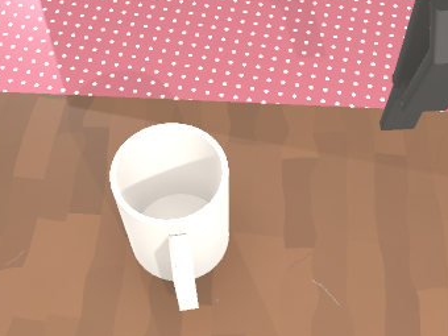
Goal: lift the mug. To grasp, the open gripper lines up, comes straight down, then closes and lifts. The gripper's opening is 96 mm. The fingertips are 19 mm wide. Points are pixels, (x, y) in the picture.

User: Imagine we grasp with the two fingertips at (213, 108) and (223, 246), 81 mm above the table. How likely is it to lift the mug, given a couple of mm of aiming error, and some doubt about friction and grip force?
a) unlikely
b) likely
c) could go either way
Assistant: c
